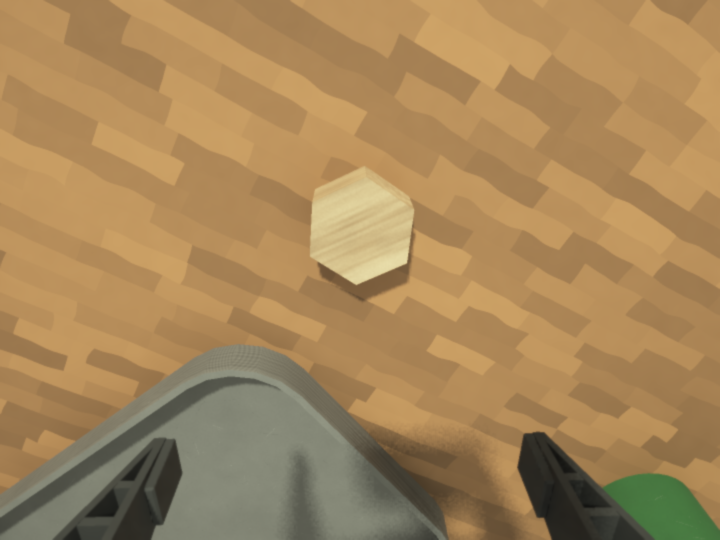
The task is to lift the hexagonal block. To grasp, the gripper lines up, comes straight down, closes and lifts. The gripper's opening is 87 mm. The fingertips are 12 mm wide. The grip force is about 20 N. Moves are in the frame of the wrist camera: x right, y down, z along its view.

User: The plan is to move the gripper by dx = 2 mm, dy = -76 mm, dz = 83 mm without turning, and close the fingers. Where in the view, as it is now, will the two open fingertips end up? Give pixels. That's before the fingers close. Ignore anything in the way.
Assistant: [255, 201] and [459, 200]

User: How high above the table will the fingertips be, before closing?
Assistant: 6 mm

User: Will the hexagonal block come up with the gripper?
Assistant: Yes

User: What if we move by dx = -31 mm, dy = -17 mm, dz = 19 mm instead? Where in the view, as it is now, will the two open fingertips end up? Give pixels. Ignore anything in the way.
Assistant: [98, 372] and [394, 368]

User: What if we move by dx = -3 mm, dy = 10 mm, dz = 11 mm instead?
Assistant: [184, 477] and [497, 471]

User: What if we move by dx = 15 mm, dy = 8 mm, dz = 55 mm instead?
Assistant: [275, 419] and [511, 416]

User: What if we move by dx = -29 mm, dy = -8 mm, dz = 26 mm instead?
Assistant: [117, 396] and [399, 392]

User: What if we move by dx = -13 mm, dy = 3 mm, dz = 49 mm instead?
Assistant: [194, 411] and [439, 407]

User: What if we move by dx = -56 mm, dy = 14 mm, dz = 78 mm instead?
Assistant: [114, 418] and [325, 415]

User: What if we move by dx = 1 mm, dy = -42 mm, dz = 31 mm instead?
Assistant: [220, 285] and [492, 282]
